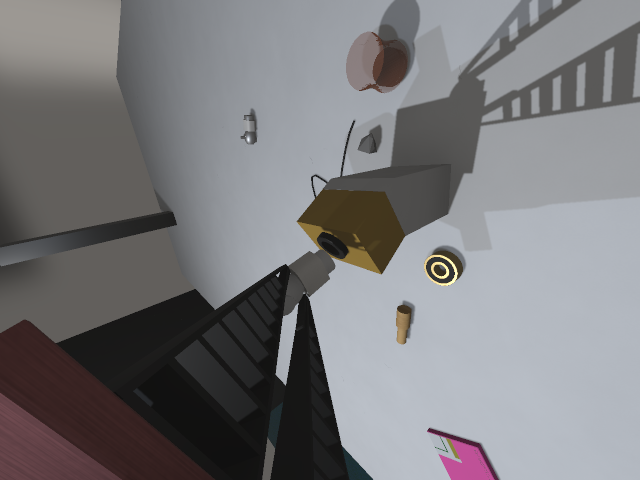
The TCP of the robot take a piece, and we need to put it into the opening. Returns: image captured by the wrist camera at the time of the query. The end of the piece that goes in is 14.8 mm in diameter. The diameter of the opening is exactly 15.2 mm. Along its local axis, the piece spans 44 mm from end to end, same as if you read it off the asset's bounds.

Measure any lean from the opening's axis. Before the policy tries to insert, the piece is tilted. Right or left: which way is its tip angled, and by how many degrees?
Right, 15 degrees
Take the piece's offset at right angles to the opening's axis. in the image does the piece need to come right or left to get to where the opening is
left
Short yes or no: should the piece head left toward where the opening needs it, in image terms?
Yes
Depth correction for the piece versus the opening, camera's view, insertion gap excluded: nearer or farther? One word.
farther
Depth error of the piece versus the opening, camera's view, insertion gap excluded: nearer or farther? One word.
nearer
